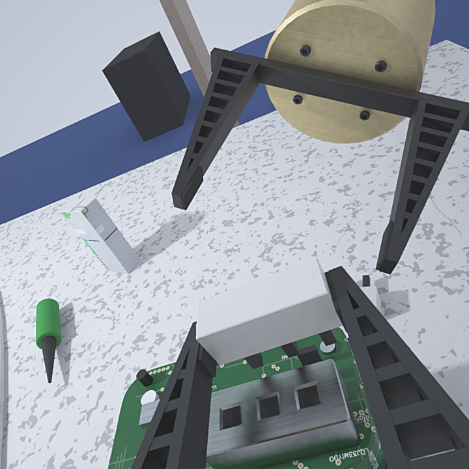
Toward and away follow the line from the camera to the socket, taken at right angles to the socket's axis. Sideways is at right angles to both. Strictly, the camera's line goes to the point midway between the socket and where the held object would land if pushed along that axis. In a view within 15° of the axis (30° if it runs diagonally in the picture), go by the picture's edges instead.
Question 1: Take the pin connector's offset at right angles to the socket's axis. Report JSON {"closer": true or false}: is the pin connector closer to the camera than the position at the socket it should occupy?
{"closer": false}
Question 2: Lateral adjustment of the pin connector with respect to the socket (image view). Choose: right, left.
Left
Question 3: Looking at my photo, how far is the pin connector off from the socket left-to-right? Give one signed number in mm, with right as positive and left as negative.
+15 mm
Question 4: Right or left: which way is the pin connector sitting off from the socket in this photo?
right
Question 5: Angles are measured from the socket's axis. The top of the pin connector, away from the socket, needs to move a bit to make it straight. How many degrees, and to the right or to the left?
4° to the right
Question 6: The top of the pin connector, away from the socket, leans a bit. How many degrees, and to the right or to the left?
4° to the left
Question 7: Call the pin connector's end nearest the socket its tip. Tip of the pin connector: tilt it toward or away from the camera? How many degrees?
Toward, 3°
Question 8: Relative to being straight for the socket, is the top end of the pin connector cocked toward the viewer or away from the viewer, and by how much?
Toward the viewer, 3°
